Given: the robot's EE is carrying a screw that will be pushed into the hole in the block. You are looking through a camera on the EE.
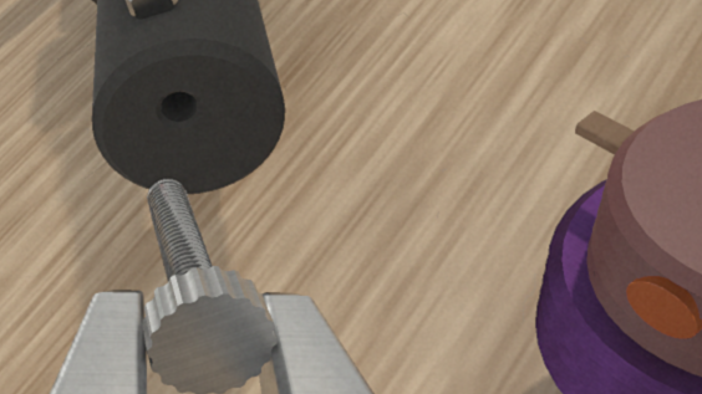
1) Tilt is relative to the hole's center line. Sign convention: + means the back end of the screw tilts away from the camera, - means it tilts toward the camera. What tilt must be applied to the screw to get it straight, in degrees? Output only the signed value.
+12

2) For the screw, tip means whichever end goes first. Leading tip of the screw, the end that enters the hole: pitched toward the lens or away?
Away

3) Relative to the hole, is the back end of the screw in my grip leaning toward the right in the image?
Yes

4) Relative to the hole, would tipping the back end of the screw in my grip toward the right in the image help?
No

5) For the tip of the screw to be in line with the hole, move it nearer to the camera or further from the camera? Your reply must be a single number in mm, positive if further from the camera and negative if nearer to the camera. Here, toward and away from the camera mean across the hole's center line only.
7

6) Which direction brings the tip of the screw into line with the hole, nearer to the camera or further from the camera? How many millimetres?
further, 7 mm
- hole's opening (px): x=179, y=109
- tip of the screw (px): x=166, y=196
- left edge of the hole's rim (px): x=160, y=111
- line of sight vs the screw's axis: 30°
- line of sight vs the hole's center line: 36°
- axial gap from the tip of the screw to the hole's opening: 27 mm
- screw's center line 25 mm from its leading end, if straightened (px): x=176, y=364
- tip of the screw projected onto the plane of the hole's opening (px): x=158, y=75
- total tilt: 14°
